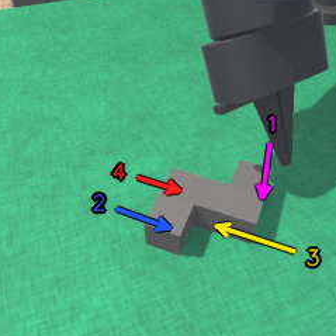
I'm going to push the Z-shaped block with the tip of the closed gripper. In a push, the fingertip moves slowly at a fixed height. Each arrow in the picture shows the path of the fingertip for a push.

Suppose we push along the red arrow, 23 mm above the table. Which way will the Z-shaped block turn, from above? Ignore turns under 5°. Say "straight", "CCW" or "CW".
straight
